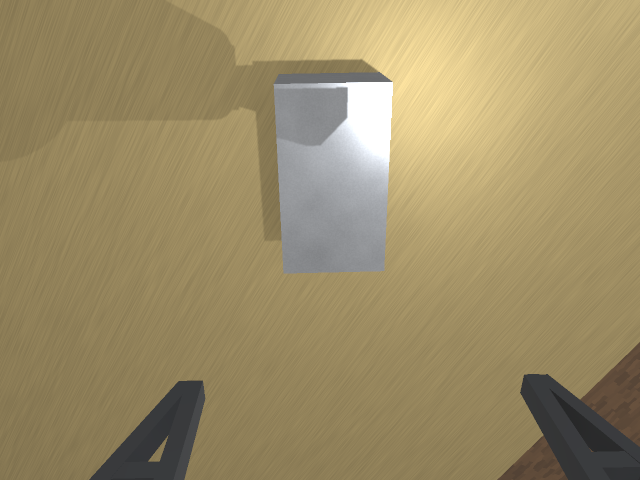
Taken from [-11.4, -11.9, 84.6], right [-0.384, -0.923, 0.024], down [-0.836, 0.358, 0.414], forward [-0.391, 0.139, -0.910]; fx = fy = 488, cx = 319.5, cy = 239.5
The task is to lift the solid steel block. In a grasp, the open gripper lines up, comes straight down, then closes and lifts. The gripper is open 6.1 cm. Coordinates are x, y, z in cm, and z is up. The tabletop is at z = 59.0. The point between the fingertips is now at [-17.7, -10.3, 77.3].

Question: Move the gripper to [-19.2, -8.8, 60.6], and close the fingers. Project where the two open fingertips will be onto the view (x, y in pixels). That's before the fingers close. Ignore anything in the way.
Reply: [253, 194] and [371, 193]

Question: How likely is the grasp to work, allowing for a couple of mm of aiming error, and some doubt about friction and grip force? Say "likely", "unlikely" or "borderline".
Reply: unlikely
